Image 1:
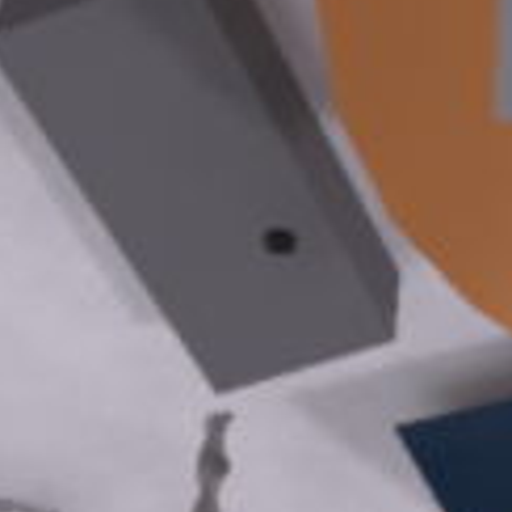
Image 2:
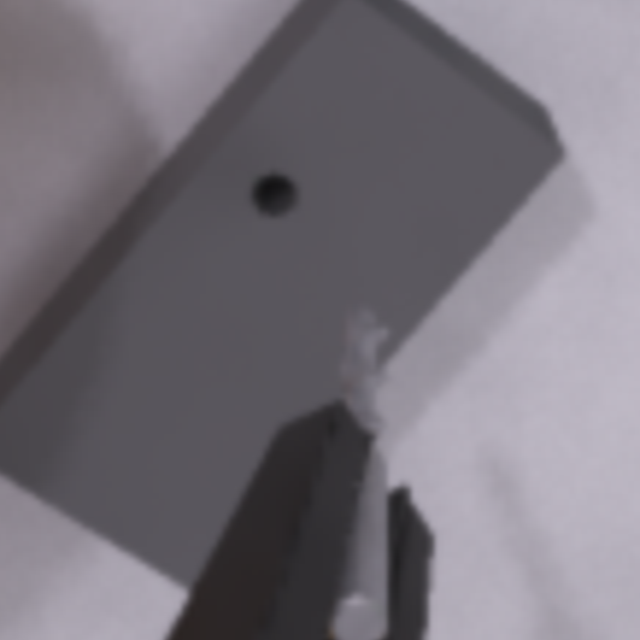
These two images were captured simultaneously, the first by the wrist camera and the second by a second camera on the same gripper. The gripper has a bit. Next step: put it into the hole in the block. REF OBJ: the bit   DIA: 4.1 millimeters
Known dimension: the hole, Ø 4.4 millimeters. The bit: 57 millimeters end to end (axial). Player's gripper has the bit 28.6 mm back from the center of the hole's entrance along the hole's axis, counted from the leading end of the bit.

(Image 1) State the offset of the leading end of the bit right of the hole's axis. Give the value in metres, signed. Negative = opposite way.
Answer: -0.0036
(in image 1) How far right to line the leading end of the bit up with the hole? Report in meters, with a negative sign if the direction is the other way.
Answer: 0.0036
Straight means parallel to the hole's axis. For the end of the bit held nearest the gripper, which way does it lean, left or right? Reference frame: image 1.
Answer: right
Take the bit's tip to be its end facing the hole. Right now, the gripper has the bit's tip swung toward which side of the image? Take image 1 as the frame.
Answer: Left
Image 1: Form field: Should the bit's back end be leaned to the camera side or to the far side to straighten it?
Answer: The back end should be leaned 3.5° to the far side.
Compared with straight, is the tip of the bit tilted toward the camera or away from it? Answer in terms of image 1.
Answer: The tip is tilted 3.5° away from the camera.
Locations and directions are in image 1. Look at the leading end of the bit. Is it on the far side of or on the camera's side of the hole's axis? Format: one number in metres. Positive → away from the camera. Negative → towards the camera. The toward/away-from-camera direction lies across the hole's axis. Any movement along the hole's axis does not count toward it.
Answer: 0.0064
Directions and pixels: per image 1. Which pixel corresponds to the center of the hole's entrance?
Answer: x=279, y=242
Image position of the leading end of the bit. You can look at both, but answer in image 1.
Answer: x=218, y=418
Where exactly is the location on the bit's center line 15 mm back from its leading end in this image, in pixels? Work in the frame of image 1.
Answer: x=210, y=501
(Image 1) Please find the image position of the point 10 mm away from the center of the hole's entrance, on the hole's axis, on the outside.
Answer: x=271, y=288
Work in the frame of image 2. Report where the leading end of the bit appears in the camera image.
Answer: x=366, y=321
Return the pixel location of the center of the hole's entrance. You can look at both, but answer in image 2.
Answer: x=274, y=195
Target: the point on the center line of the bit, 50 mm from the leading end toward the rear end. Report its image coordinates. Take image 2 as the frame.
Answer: x=358, y=580
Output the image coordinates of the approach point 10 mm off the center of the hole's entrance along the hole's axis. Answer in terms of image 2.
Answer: x=278, y=232
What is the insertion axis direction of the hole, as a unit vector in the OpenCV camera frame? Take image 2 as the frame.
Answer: [-0.23, -0.33, 0.91]
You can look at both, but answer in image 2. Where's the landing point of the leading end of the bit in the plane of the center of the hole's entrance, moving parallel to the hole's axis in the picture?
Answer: x=347, y=209
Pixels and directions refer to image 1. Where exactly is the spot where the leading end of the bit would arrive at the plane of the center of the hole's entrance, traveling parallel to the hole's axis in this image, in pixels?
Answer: x=246, y=274
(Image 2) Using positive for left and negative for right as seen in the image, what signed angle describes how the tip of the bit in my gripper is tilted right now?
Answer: -4.0°
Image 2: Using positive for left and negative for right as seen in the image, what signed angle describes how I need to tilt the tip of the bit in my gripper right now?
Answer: 4.0°
